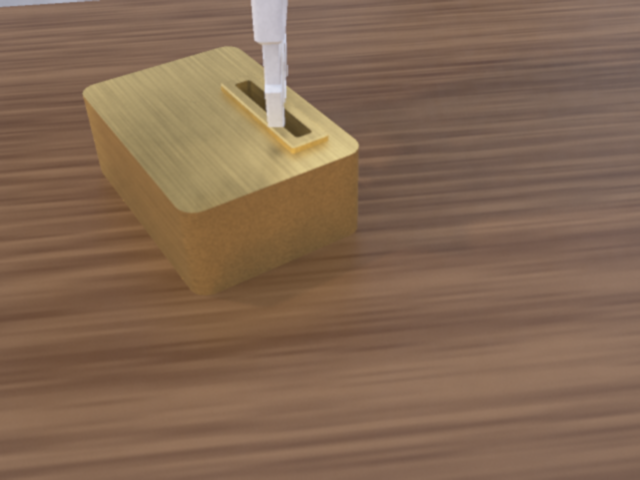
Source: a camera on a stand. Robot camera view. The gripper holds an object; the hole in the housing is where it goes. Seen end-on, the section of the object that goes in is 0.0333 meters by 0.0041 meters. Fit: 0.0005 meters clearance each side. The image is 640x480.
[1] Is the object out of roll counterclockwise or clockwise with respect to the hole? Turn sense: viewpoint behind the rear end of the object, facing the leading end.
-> Clockwise
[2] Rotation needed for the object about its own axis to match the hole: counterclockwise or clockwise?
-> Counterclockwise
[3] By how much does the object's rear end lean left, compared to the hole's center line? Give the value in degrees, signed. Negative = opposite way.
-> 0.0
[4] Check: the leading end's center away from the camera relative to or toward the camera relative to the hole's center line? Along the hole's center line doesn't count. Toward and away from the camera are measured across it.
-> Away
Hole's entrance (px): (271, 107)
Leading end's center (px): (278, 97)
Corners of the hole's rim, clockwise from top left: (233, 84), (249, 79), (313, 132), (296, 138)
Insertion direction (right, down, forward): [0.02, 0.77, 0.64]
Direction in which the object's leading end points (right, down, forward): [0.02, 0.77, 0.64]
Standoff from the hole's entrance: 2.2 mm
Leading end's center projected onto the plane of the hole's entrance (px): (278, 104)
